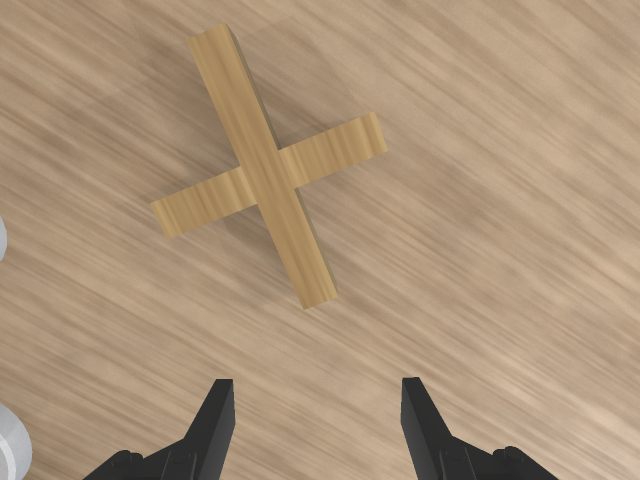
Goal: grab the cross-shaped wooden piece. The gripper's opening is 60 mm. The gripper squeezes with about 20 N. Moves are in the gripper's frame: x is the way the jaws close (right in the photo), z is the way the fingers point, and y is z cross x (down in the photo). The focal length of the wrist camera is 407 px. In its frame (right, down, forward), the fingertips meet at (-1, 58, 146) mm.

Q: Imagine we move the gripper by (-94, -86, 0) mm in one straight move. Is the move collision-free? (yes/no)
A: yes
